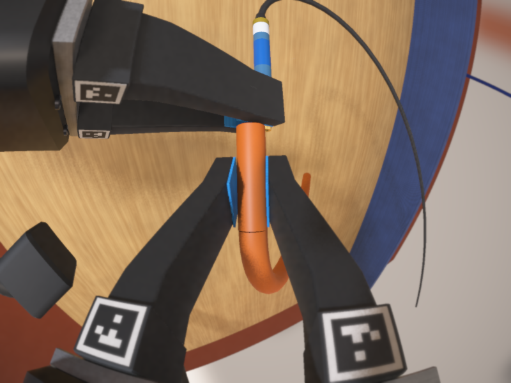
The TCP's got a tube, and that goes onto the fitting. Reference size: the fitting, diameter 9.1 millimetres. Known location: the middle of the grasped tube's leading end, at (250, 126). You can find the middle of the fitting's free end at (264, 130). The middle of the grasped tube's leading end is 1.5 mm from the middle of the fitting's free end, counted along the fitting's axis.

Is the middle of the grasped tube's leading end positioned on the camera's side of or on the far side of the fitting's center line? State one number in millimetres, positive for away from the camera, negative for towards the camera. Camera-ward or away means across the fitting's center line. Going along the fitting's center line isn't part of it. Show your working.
Leading end at (250, 126), fitting at (264, 130)
Gap along the axis ≈ 1.5 mm
Pushed straight on, it lands at (250, 123)
Its miss has a component of 7.2 px towards the camera
Scale that way ≈ 0.55 px/mm
Offset = 7.2 / 0.55 = 13.1 mm
So: -13.1
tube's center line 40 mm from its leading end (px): (252, 209)
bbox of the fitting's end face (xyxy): [258, 128, 271, 132]
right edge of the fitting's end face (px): (271, 130)
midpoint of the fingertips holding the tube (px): (252, 177)
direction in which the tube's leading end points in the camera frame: [-0.02, -1.00, 0.03]
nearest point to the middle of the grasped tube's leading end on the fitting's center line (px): (264, 133)
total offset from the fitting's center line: 14.9 mm
